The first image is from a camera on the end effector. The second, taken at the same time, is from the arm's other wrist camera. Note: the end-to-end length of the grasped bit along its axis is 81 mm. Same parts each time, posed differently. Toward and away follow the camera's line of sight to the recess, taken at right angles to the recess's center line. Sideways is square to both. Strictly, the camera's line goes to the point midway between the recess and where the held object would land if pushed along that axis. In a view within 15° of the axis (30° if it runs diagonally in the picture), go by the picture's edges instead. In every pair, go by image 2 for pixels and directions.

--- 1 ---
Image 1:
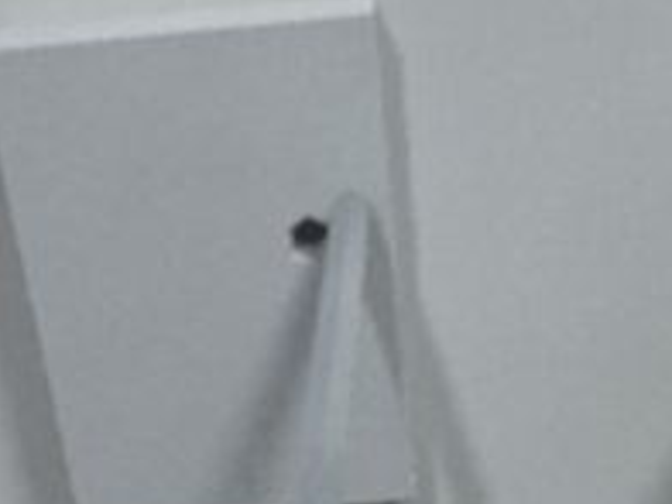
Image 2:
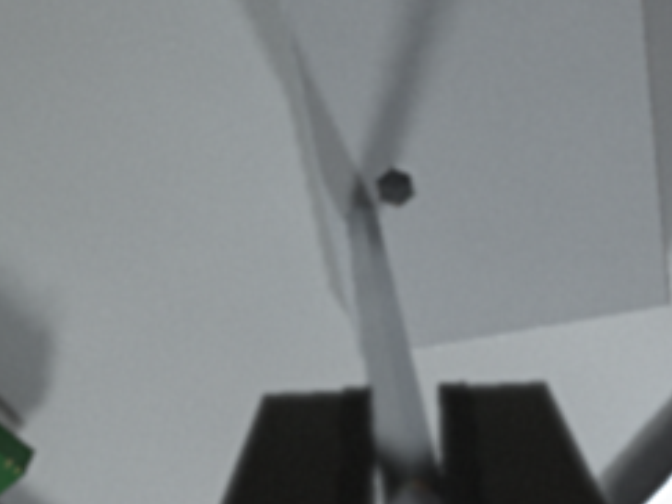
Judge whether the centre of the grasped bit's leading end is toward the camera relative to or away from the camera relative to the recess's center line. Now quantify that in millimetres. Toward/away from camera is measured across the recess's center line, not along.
Away, 4.3 mm
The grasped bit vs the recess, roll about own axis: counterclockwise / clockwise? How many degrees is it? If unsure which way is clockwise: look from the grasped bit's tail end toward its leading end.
Clockwise, 8°
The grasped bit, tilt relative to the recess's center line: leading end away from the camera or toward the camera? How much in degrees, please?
Away, 9°
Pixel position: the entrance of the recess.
(395, 186)

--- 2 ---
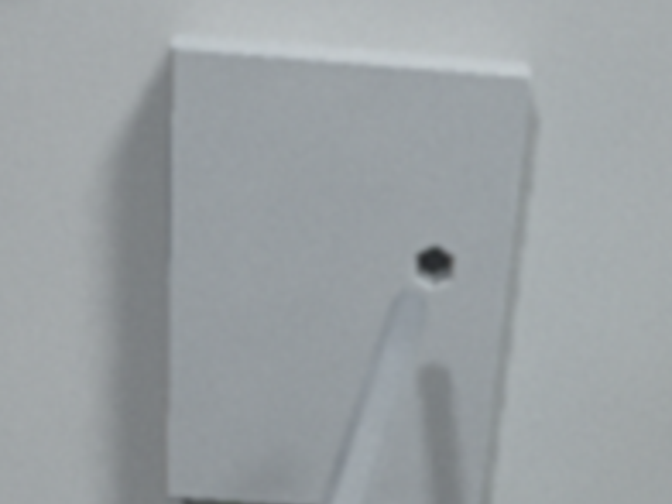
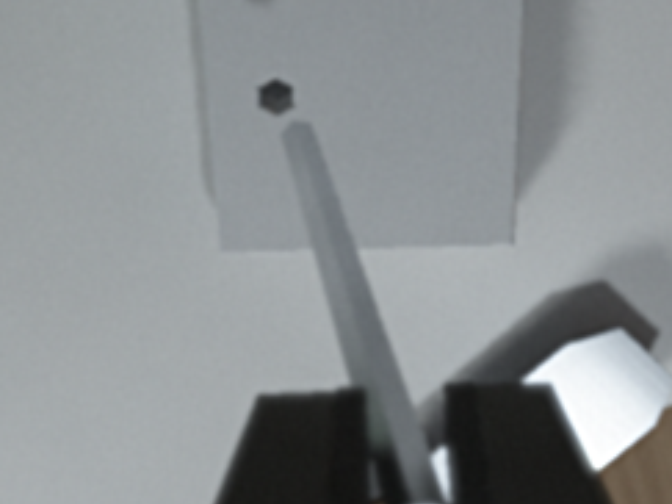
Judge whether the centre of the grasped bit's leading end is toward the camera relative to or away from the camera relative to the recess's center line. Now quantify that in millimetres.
Toward, 0.9 mm
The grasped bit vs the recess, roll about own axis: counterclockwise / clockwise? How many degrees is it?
Counterclockwise, 17°
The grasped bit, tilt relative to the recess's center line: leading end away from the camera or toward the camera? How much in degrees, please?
Away, 4°
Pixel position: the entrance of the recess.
(276, 96)

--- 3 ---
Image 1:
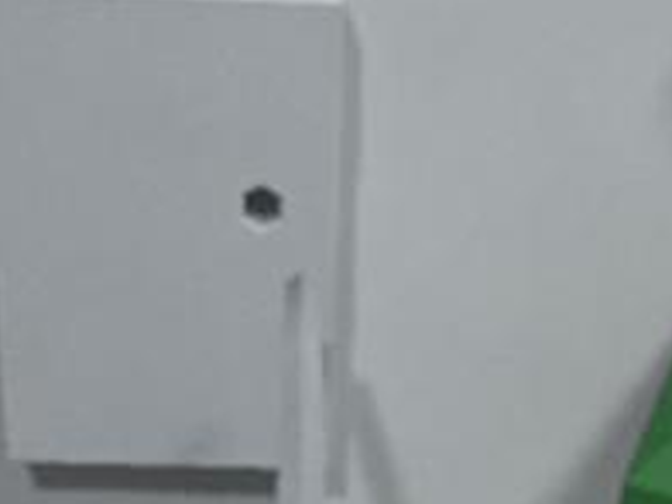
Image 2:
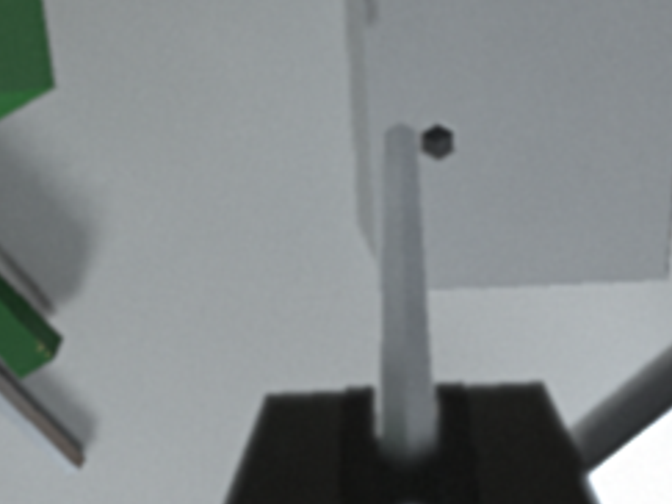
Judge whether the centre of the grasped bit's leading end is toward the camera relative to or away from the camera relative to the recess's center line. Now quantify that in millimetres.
Toward, 6.6 mm
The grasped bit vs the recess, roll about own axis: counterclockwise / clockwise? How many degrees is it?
0°
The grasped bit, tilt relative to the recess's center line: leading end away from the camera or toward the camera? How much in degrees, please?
Away, 4°
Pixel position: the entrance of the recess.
(437, 141)

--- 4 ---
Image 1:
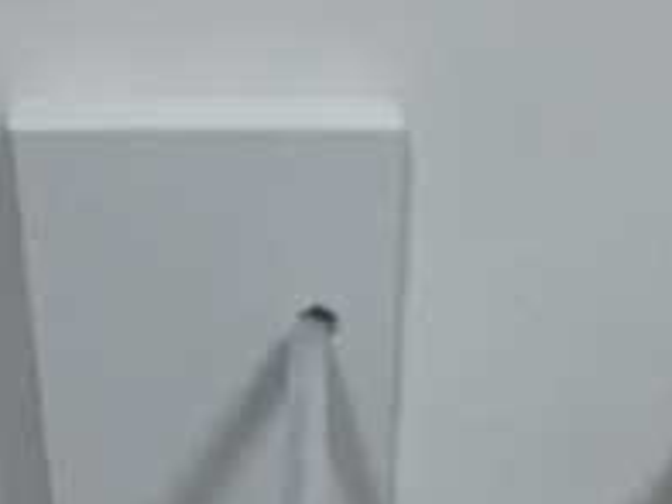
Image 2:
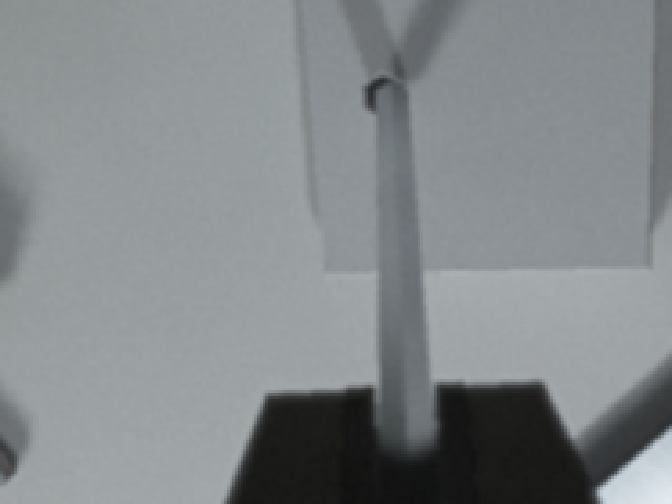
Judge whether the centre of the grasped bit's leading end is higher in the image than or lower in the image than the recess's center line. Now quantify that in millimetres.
Higher, 0.1 mm
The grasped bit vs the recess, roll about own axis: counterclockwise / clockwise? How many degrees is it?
Clockwise, 1°
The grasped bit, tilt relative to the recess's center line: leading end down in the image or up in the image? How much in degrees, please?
Up, 8°
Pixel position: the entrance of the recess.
(383, 95)

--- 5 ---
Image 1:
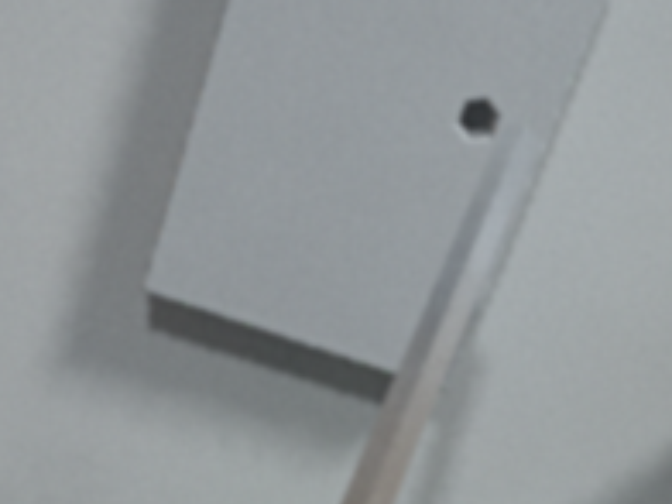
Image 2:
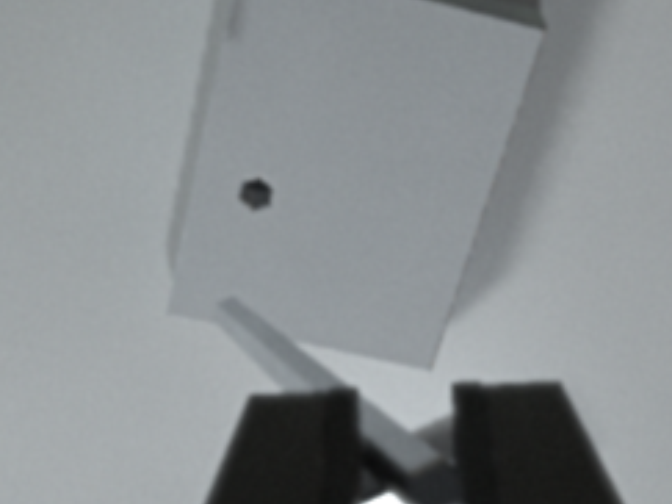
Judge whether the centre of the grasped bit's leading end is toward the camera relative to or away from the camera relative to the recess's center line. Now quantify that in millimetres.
Away, 3.3 mm
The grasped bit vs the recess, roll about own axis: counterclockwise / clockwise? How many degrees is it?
Counterclockwise, 3°
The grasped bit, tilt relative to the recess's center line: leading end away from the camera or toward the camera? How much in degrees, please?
Away, 25°
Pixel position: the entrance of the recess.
(256, 193)

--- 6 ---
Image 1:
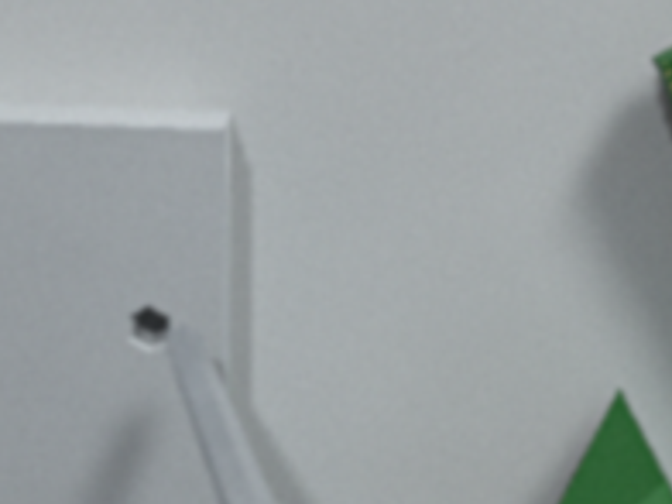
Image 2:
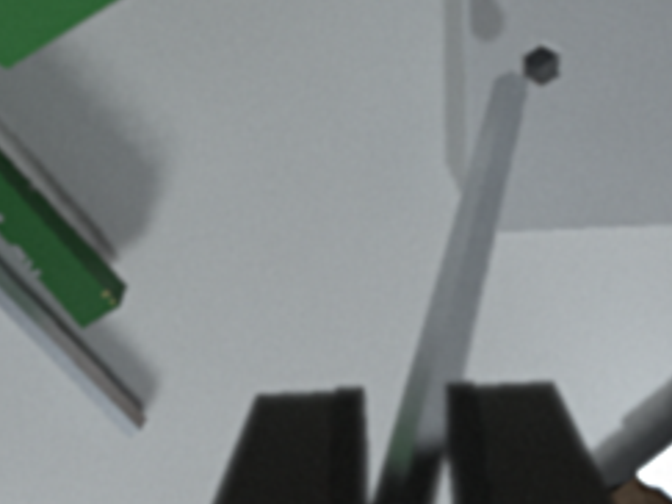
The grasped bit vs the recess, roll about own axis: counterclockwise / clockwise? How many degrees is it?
Clockwise, 4°
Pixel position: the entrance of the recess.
(542, 64)
